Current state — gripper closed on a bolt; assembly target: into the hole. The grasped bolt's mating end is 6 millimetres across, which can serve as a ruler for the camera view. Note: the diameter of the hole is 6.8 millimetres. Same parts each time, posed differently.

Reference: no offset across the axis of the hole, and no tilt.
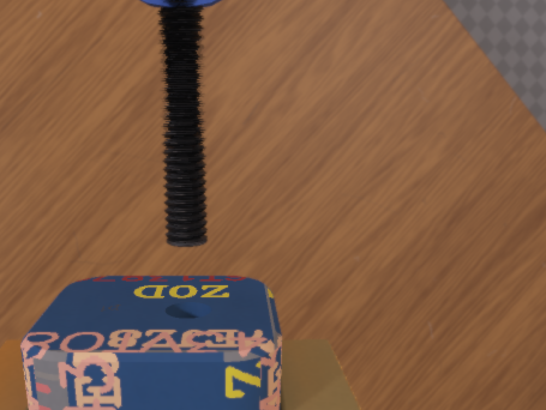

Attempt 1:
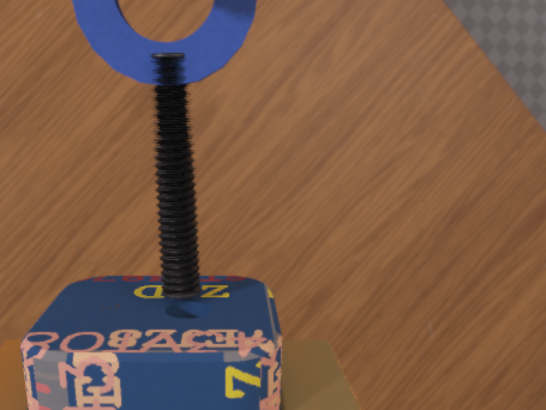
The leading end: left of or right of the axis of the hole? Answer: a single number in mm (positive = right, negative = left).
-1

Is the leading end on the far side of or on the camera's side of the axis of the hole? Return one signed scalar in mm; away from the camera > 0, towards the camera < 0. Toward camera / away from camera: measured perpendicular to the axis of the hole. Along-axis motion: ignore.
4

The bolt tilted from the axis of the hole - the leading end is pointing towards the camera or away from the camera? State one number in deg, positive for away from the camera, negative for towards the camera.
-1

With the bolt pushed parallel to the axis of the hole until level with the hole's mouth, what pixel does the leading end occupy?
(181, 300)

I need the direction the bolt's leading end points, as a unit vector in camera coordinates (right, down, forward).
[0.03, 0.95, 0.32]

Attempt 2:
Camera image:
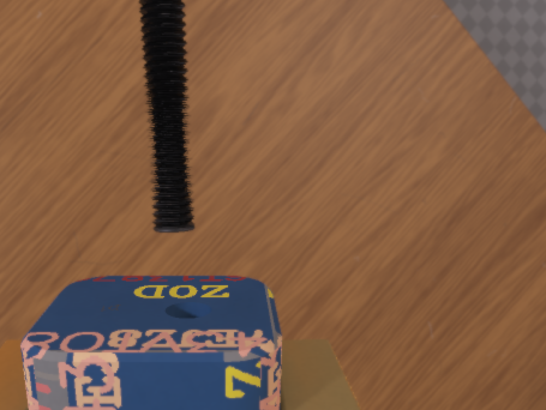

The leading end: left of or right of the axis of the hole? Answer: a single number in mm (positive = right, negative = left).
-2

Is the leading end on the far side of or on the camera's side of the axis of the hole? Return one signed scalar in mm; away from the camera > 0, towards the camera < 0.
0

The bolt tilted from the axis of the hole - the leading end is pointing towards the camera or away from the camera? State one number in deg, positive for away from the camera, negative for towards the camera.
-5

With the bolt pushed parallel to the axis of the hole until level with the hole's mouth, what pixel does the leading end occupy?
(176, 310)

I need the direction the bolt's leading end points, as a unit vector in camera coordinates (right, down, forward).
[0.03, 0.97, 0.25]

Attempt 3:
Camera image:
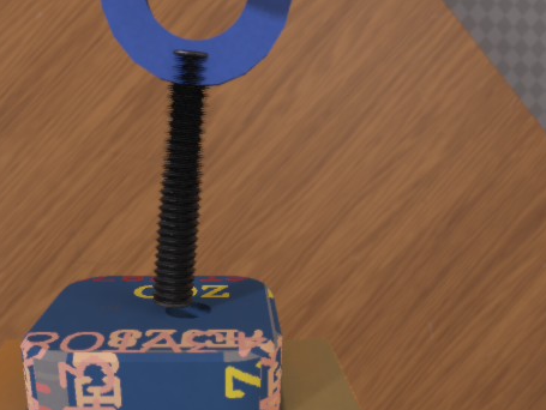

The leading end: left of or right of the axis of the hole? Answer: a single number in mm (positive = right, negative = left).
-2

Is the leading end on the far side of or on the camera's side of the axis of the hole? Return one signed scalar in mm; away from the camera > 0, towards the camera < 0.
-1

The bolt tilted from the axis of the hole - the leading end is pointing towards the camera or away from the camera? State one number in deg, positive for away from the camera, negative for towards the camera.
-3

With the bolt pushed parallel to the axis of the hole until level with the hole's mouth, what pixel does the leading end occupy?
(172, 311)

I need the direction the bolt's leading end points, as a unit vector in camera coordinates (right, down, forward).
[-0.10, 0.96, 0.27]

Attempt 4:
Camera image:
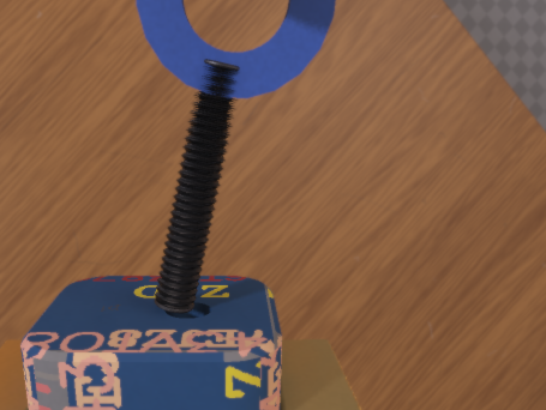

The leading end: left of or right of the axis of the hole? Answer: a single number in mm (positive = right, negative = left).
-2

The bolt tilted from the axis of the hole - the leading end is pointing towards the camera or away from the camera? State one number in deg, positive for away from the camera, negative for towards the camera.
2

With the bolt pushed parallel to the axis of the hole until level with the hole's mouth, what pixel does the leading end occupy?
(173, 310)

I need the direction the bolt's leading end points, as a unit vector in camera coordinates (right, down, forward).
[-0.21, 0.91, 0.34]

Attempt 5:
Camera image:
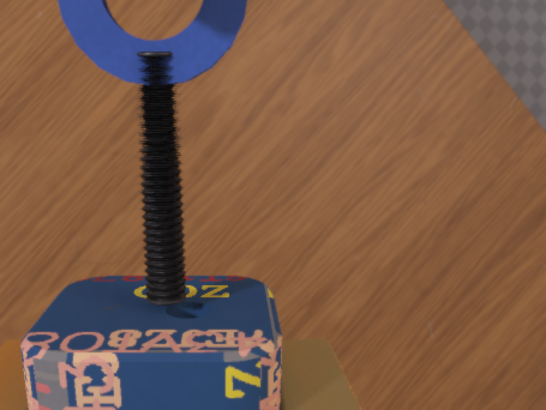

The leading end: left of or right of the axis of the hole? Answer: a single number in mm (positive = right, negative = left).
-3

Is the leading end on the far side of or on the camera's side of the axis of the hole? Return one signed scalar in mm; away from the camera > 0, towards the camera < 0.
1

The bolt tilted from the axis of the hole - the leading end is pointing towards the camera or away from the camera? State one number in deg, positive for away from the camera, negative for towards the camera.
-1

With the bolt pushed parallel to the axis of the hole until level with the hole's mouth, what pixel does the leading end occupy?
(166, 307)

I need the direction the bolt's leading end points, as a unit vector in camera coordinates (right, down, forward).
[0.01, 0.95, 0.31]

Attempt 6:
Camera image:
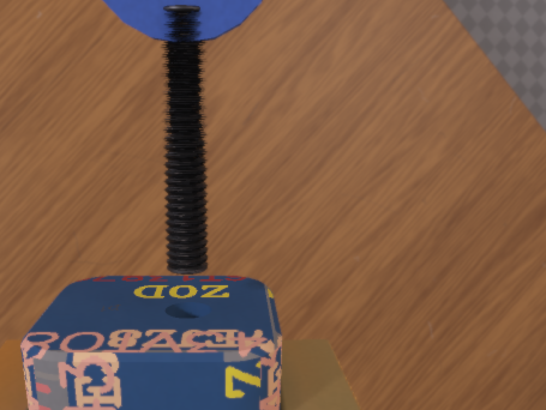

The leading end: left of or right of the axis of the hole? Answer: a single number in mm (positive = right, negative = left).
0

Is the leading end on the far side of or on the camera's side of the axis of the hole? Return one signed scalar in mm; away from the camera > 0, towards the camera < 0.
0

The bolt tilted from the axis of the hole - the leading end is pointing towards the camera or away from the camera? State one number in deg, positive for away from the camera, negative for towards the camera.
0

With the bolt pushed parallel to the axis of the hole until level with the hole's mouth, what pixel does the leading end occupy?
(188, 310)

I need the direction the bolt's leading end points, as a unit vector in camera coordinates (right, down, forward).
[0.00, 0.94, 0.34]

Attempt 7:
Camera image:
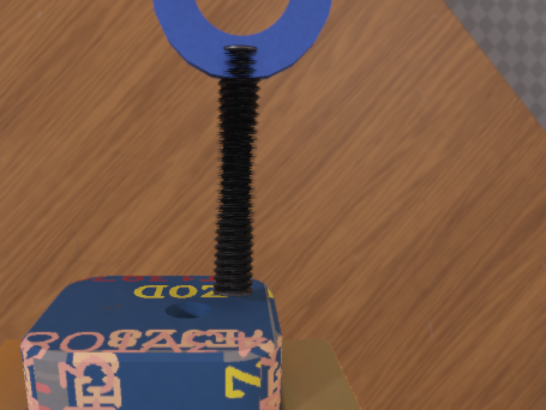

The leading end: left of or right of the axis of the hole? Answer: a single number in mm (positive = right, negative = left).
6

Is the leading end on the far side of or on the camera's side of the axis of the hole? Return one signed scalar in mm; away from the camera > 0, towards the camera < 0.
1

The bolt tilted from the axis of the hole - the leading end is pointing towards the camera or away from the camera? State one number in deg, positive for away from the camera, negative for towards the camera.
-8

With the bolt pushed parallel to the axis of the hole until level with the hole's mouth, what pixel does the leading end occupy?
(232, 307)

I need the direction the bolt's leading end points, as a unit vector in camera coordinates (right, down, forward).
[-0.03, 0.98, 0.20]
